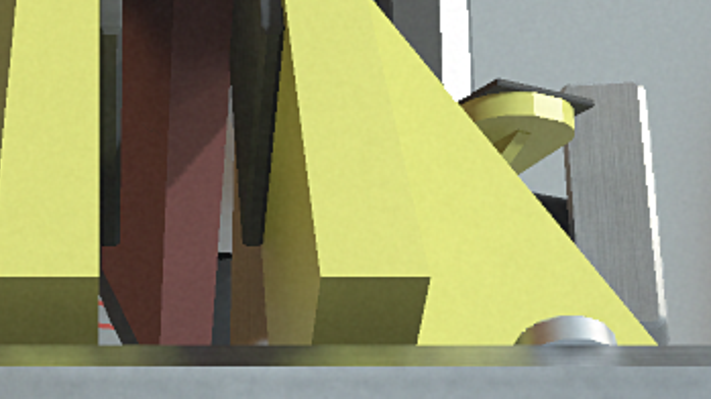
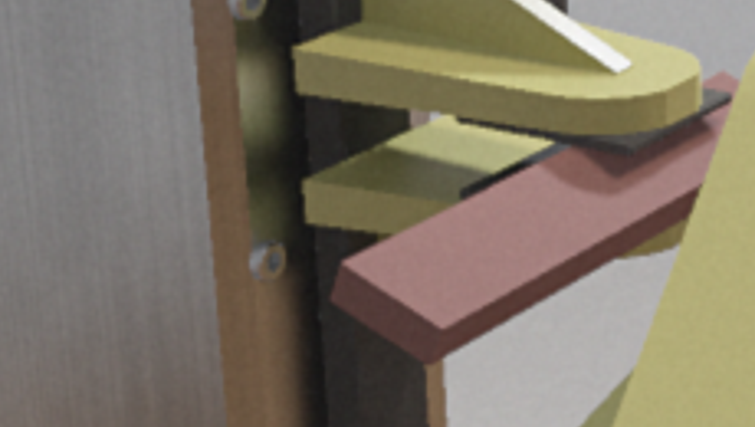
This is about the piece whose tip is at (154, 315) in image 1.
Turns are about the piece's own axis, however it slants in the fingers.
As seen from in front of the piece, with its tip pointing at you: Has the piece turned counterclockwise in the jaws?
No
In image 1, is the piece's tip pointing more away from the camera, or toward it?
Away
